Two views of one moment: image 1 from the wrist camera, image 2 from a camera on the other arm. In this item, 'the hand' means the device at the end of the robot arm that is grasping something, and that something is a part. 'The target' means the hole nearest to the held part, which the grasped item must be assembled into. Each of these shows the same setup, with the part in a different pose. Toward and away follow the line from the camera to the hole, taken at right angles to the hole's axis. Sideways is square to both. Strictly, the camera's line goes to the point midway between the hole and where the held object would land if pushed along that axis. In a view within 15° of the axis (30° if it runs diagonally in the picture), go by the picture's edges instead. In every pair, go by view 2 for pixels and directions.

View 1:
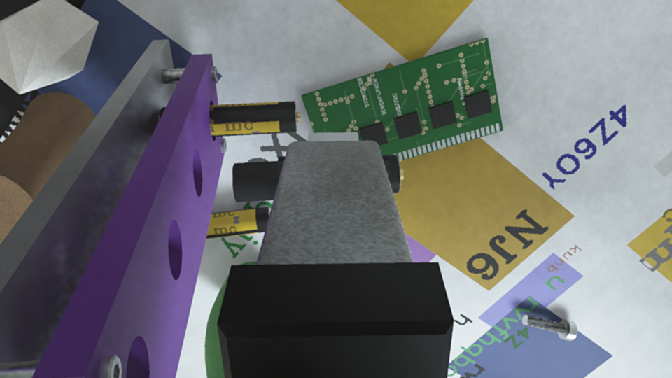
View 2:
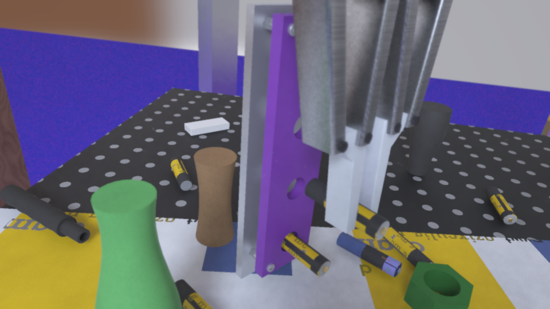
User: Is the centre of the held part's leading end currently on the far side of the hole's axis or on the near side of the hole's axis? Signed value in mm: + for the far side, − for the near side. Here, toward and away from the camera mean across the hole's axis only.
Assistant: -4.4
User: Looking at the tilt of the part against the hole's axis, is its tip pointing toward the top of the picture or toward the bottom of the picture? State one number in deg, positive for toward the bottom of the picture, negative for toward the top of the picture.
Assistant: 0.0
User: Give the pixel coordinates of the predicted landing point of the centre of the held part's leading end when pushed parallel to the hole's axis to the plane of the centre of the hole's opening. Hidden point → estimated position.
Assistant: (297, 178)

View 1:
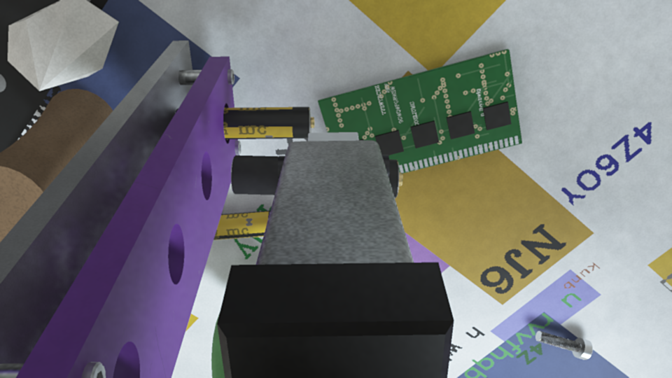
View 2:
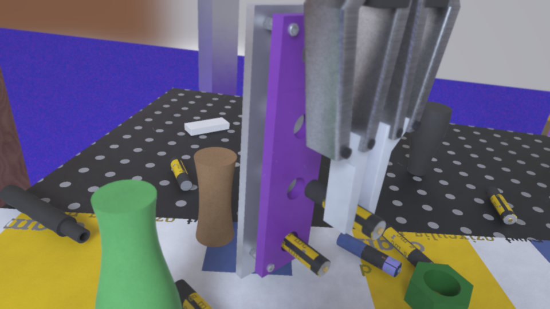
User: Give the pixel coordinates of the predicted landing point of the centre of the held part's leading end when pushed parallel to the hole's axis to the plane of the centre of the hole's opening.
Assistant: (300, 181)

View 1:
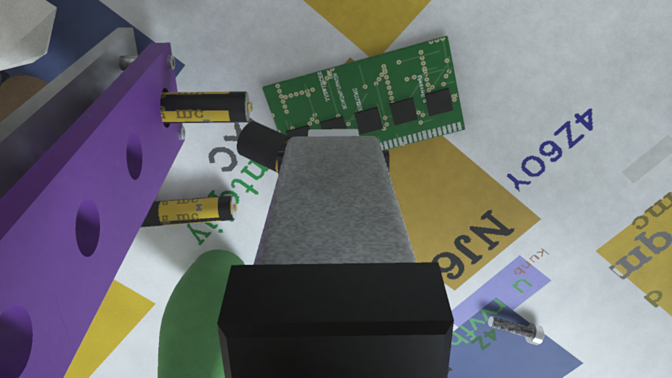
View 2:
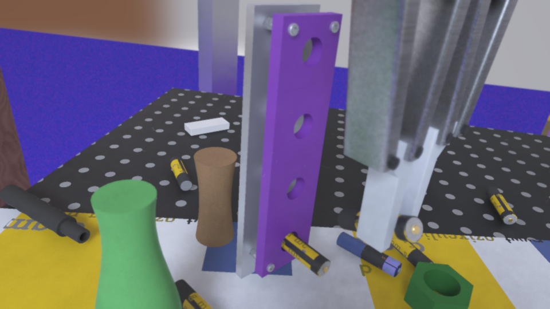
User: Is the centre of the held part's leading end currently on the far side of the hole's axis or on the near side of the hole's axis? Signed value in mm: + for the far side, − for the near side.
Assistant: 4.8
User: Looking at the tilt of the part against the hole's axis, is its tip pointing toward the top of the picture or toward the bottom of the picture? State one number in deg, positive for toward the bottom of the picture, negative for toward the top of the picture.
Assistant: 14.6
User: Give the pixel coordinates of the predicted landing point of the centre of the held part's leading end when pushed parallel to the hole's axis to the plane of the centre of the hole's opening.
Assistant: (300, 190)

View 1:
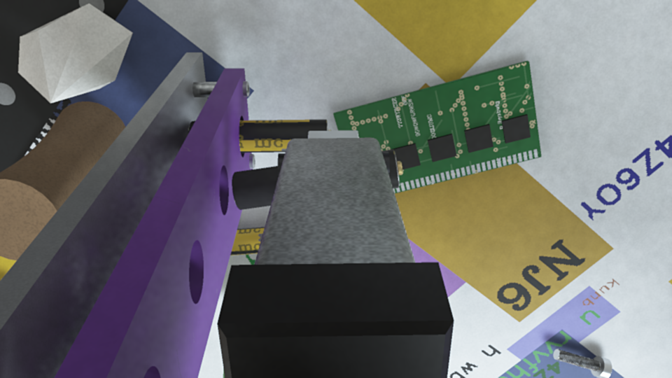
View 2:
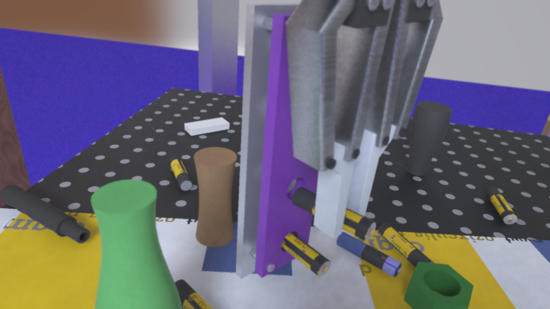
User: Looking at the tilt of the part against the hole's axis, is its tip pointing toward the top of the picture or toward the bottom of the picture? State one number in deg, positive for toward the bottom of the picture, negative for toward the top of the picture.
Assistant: 6.2
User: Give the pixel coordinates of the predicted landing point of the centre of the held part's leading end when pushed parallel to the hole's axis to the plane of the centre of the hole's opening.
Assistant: (293, 193)

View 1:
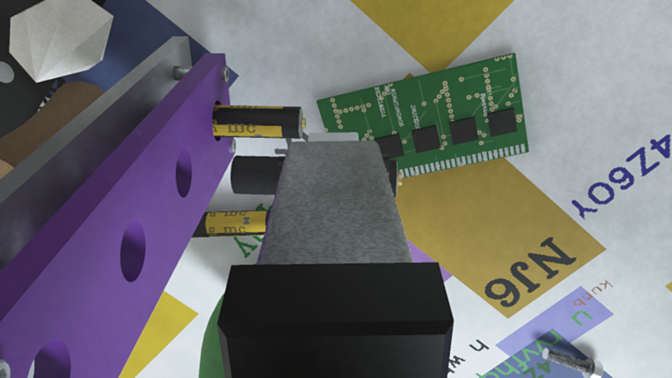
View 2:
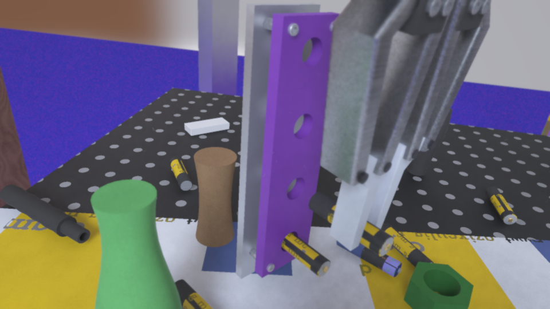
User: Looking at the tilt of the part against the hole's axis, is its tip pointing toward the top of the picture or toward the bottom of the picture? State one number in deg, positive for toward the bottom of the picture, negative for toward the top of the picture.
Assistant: -0.3
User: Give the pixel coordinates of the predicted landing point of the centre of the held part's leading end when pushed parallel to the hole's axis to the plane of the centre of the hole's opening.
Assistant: (296, 188)

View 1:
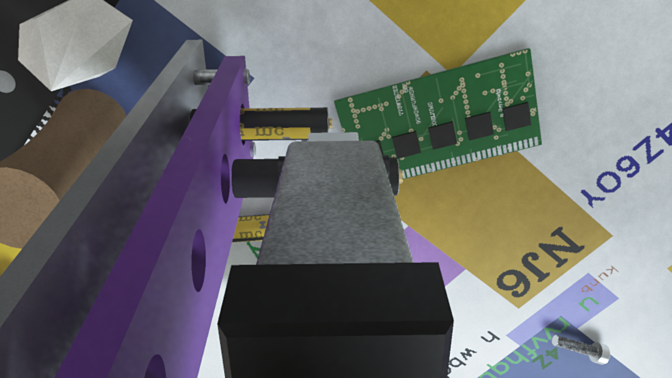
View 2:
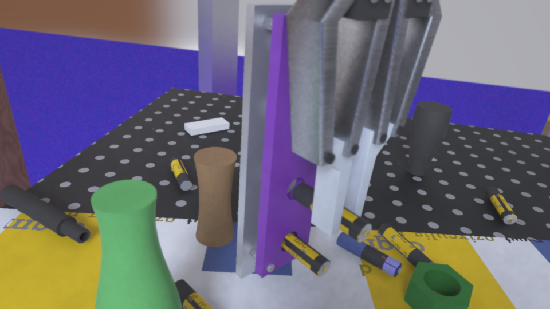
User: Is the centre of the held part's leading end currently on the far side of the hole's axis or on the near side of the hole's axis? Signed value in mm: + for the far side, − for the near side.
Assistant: 0.0
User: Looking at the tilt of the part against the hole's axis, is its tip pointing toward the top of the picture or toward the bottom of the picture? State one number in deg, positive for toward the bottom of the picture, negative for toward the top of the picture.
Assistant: 0.0
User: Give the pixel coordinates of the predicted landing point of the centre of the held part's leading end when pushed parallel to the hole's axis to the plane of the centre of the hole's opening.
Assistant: (296, 188)
